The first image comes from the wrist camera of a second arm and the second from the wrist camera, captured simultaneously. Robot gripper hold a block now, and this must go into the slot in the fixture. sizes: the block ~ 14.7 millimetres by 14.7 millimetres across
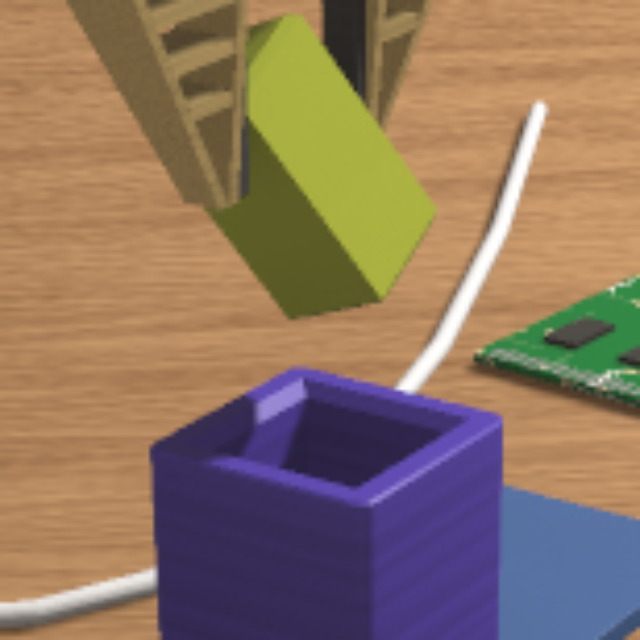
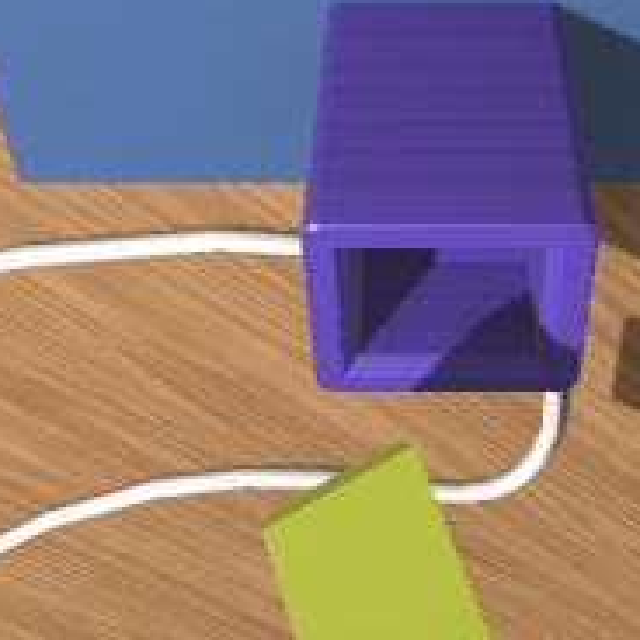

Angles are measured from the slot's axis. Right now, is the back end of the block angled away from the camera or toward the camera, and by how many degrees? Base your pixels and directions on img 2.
Away from the camera, 23 degrees

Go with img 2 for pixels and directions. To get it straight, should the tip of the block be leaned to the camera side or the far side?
Lean it 23° to the far side.

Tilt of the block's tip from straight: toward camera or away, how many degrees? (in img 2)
Toward, 23°

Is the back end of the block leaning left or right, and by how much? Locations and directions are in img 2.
Right, 26°

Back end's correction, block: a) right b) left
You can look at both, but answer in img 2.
b

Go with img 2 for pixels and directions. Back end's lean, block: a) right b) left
a

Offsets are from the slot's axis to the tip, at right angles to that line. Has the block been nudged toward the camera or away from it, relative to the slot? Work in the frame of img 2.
Away from it

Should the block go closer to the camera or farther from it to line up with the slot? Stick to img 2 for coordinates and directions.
Closer

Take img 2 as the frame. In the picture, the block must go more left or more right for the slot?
More right
